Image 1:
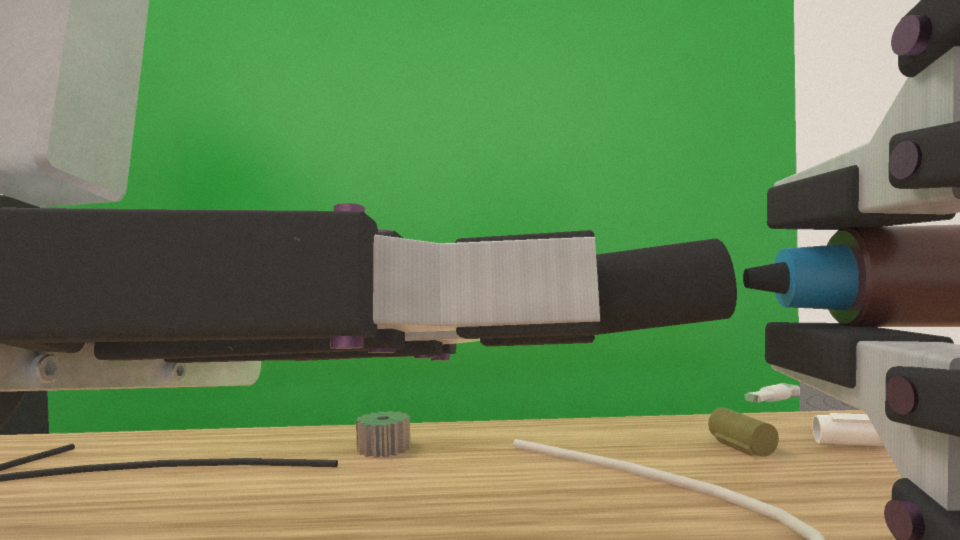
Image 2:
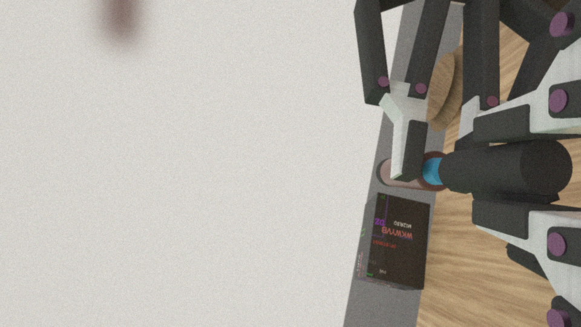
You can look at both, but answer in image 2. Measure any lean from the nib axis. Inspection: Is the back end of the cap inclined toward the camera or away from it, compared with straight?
The back end is inclined 7° away from the camera.
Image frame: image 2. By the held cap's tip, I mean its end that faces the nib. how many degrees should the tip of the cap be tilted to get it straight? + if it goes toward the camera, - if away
-7°
